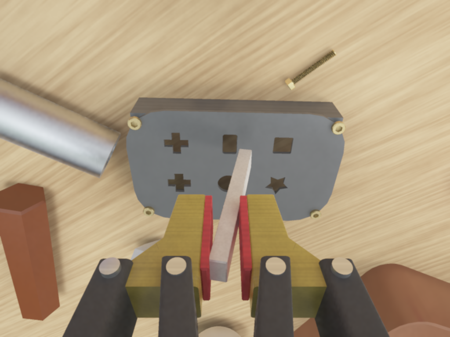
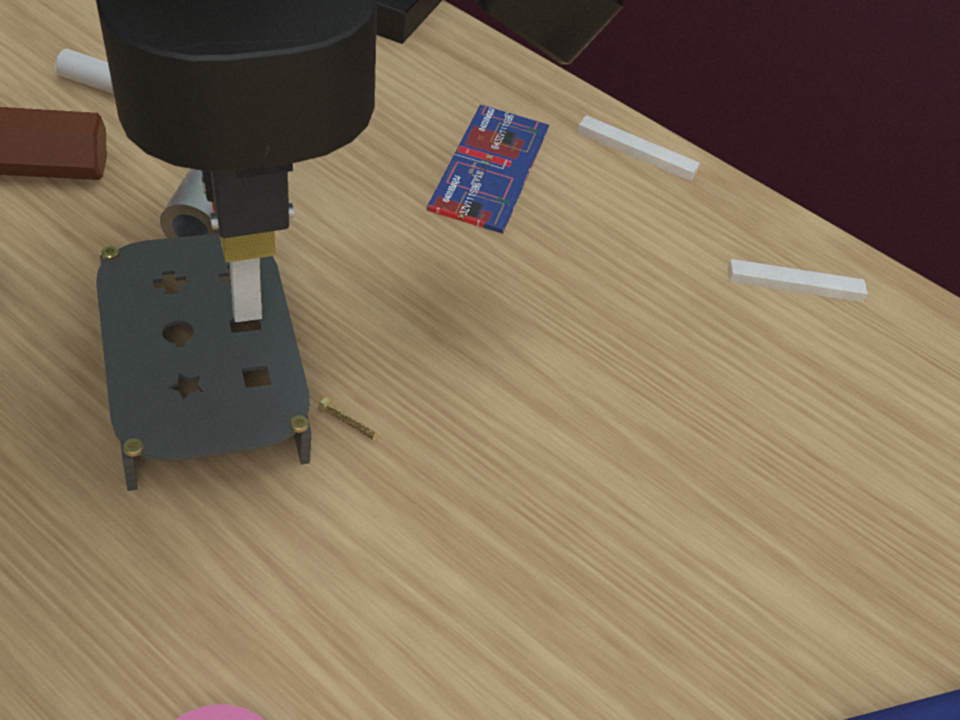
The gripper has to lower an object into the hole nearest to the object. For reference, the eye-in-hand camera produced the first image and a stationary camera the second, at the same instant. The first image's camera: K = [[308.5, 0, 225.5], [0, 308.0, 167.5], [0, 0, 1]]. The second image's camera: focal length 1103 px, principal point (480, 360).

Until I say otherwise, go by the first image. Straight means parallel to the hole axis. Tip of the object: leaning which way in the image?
Right
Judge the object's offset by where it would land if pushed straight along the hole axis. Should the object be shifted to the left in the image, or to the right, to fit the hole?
It should be shifted to the left.
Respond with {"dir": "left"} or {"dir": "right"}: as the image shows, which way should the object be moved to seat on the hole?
{"dir": "left"}
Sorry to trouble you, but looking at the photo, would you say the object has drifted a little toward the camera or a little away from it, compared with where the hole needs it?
away
